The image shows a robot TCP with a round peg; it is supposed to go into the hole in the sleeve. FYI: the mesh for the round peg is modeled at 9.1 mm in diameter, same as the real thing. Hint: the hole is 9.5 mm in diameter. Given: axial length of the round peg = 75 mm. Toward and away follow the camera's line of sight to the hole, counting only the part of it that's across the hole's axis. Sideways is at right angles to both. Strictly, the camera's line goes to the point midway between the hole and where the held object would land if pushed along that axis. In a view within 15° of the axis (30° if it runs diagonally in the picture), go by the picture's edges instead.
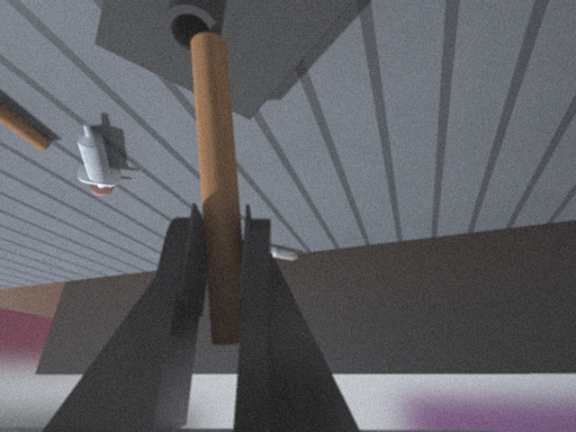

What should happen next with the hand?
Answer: Tilt the round peg's tail end 14 deg left and 17 deg towards the camera, pivoting on its tip. Move the round peg 4.6 mm left. Then push it straight in.

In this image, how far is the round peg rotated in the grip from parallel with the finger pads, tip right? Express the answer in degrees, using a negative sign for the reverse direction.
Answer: -7

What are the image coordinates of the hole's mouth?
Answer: (192,33)

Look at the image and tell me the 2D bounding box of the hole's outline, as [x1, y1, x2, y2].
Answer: [173, 15, 210, 49]

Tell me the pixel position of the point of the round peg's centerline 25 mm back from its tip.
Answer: (215,135)

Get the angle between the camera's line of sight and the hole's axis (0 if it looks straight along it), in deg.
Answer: 36

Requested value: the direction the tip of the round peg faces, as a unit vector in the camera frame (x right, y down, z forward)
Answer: [-0.10, -0.99, 0.12]

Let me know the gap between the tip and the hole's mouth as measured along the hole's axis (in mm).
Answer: 2.4

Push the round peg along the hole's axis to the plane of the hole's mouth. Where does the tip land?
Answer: (210,38)
